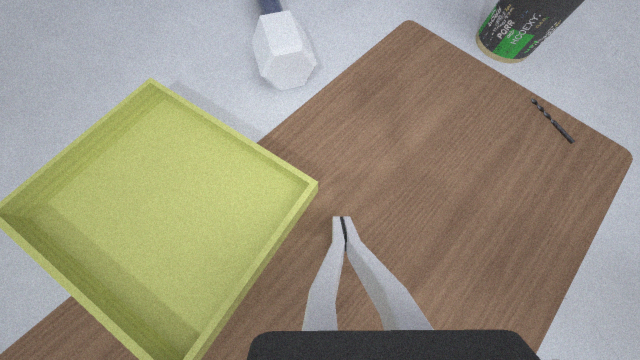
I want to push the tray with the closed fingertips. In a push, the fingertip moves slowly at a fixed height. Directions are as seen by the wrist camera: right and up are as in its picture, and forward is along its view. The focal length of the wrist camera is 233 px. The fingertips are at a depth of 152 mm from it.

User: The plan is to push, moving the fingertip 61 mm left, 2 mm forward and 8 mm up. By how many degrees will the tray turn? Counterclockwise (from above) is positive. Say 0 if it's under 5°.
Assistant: 0

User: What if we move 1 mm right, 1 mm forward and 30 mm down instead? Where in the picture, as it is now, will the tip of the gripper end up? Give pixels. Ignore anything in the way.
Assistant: [342, 270]
